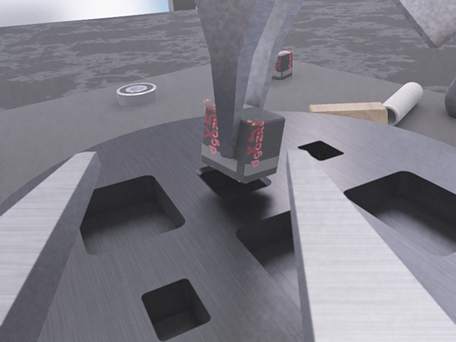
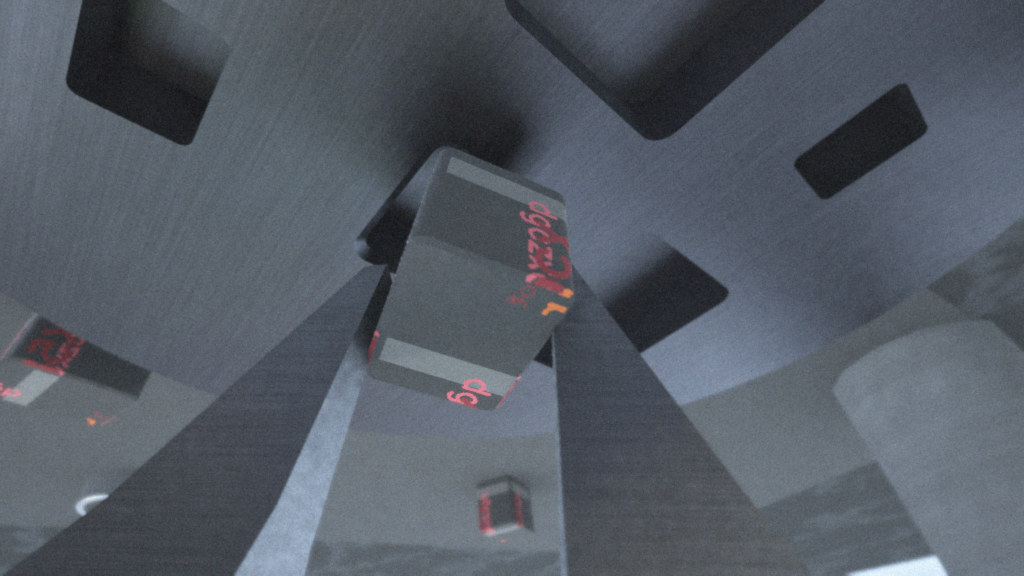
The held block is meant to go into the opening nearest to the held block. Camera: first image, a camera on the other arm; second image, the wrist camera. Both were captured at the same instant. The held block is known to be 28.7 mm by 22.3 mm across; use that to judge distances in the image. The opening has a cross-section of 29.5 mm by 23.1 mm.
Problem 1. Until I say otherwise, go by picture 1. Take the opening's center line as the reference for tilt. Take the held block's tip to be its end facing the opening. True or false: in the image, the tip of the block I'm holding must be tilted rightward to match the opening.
True

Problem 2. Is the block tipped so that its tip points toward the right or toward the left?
Its tip points toward the left.

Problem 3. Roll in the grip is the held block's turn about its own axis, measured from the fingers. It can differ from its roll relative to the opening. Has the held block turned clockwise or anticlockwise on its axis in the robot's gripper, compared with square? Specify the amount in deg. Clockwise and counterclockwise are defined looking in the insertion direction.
Clockwise, 26°

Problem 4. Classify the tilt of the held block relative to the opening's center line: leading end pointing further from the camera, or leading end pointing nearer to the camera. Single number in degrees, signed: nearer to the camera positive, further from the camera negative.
5

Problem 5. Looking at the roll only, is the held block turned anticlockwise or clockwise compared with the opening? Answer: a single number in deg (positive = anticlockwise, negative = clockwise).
17

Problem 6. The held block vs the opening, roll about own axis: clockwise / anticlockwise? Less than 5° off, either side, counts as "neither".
Anticlockwise

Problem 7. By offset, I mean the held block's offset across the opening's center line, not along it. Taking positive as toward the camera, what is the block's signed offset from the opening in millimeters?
+7 mm

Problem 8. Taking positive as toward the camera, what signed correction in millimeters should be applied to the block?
-7 mm

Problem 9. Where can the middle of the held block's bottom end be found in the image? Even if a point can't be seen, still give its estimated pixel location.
x=238, y=167

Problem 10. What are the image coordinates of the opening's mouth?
x=232, y=176

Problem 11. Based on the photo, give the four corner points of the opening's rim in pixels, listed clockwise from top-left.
x=197, y=170, x=239, y=159, x=269, y=183, x=224, y=197

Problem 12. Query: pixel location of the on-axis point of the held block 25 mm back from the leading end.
x=245, y=113

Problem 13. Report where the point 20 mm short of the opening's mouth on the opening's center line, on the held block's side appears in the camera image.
x=229, y=138

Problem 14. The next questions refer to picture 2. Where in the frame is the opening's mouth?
x=448, y=230

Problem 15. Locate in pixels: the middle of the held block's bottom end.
x=476, y=236

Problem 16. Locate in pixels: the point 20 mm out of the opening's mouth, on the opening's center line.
x=450, y=305

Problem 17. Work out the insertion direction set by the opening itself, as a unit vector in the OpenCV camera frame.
[-0.11, -0.73, 0.67]

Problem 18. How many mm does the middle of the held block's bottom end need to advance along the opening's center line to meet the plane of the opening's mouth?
9 mm

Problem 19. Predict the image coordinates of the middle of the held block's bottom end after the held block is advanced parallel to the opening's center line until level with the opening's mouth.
x=474, y=205

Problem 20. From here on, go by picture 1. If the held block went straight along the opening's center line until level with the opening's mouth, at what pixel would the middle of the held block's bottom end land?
x=239, y=184

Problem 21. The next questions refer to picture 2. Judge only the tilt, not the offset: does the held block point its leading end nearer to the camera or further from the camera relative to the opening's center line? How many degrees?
Further, 7°

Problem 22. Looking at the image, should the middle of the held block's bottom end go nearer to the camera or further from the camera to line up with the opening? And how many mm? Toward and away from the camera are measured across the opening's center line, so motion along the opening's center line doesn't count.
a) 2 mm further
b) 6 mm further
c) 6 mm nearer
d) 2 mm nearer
b

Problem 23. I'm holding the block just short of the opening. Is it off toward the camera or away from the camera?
It's off toward the camera.
